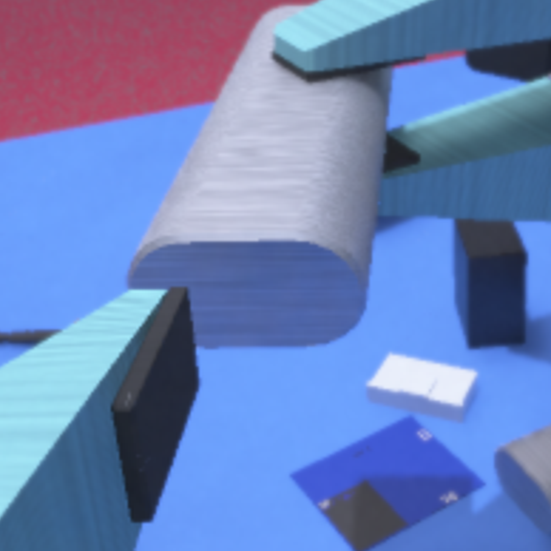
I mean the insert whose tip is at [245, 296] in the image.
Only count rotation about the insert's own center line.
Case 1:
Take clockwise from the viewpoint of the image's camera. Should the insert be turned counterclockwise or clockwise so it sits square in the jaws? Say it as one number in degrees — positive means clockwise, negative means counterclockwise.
5.0
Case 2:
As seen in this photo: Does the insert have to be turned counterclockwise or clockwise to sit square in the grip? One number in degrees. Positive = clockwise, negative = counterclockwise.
5.0
